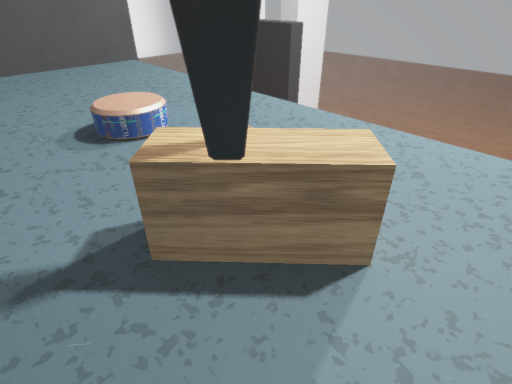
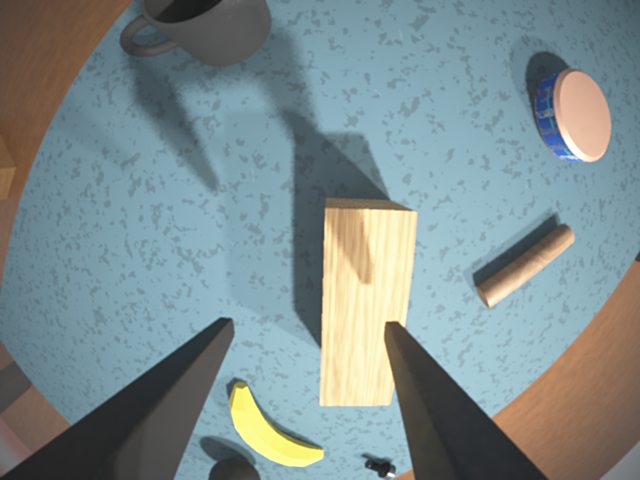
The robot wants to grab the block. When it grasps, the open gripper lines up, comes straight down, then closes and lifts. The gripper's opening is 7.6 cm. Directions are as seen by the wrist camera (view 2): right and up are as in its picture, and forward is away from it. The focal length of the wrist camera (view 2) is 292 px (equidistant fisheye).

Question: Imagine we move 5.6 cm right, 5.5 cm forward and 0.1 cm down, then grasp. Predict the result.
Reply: A finger hits the block on the way in.

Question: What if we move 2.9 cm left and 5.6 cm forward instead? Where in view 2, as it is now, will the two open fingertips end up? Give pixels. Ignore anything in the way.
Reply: (218, 301) and (324, 305)

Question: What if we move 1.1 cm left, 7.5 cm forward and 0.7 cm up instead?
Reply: (248, 288) and (348, 290)
